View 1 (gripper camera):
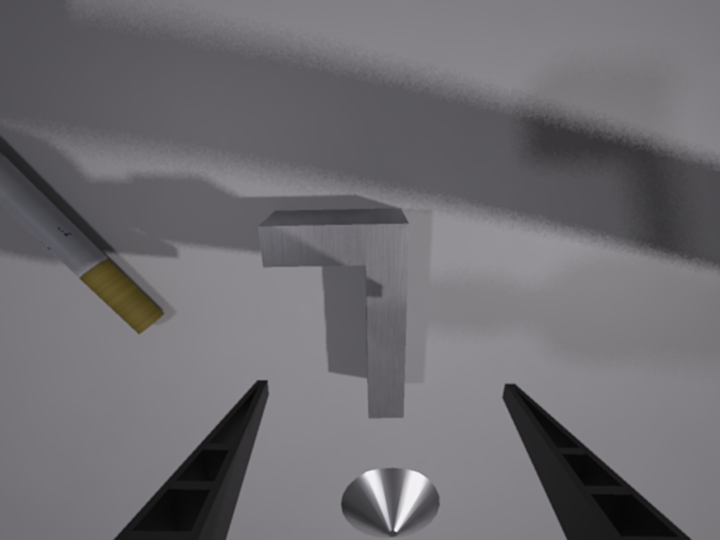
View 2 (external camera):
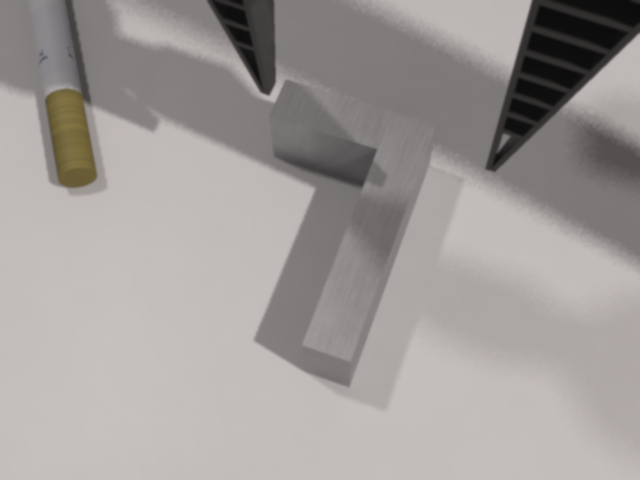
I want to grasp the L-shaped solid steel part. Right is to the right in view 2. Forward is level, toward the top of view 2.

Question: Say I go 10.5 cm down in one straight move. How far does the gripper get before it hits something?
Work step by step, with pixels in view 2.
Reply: Path of the gripper's tip: (378, 124) to (368, 252)
Height above the table: 8.9 cm to -1.6 cm
After 9.0 cm, a finger hits the table at (462, 264).
Answer: About 9.0 cm
